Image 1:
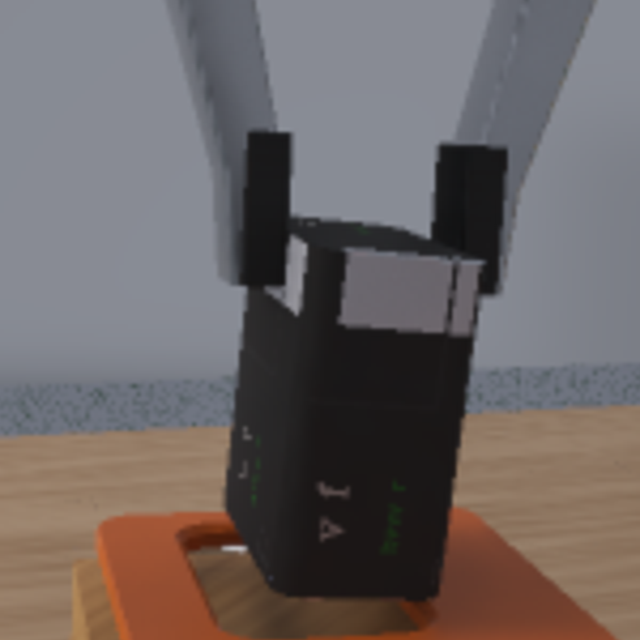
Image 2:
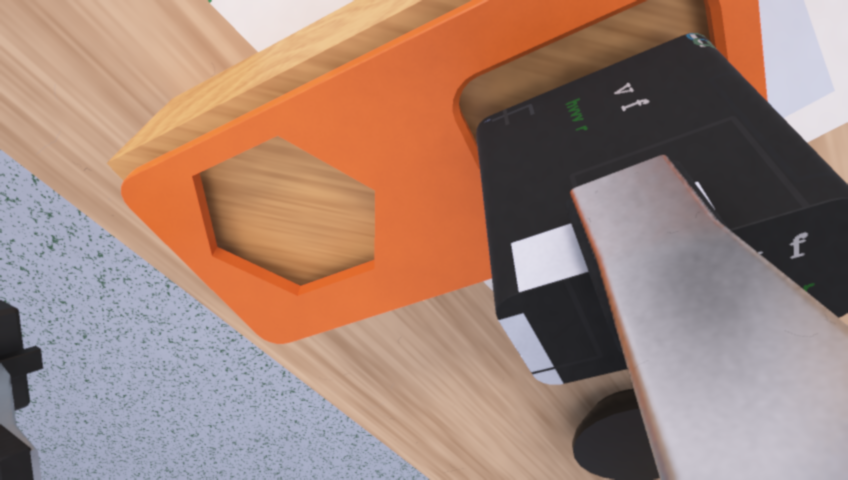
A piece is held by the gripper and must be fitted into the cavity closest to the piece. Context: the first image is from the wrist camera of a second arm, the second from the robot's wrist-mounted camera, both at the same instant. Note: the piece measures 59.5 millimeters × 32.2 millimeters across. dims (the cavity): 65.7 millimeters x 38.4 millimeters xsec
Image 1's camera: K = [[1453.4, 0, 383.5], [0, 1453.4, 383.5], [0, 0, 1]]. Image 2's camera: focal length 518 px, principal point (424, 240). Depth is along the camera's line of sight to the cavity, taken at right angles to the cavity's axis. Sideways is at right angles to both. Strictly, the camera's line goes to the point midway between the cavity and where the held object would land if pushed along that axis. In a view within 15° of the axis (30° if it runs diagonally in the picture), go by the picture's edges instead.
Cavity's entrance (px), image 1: (298, 572)
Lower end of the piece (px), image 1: (323, 547)
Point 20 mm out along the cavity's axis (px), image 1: (302, 474)
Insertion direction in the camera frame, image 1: [-0.05, 0.98, 0.20]
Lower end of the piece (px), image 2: (595, 128)
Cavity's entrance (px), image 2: (588, 104)
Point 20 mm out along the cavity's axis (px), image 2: (606, 139)
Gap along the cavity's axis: 5.2 mm
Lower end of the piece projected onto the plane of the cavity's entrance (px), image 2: (591, 120)
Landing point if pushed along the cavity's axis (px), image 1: (322, 572)
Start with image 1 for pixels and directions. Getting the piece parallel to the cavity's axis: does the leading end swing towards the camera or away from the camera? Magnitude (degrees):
Away, 0.6°
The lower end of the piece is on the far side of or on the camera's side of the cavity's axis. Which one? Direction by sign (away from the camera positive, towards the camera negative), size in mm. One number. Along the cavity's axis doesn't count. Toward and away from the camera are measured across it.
+0.6
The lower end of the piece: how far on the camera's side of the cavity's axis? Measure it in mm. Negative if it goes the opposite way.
-0.6
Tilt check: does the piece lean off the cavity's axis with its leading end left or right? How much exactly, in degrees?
Left, 4.4°
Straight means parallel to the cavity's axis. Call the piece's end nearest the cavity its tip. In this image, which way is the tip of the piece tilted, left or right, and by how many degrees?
Left, 4.4 degrees
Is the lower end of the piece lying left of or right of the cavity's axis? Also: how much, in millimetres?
Right, 4.8 mm
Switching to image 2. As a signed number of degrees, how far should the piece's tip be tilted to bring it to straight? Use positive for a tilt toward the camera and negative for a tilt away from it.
-4.3°
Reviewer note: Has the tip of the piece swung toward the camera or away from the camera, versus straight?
The tip has swung 4.3° toward the camera.
